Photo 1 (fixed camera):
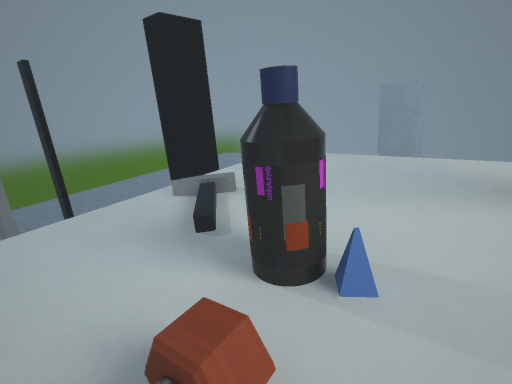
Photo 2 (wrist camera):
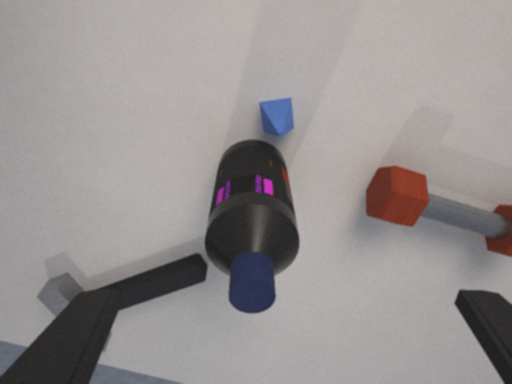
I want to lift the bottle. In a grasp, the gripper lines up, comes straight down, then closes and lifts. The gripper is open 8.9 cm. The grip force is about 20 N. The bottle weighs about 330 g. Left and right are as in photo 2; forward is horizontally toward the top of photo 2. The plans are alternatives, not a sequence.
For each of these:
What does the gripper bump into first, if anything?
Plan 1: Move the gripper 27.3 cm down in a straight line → The table
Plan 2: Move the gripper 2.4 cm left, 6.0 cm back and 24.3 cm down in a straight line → The bottle
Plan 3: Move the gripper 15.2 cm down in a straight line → Nothing
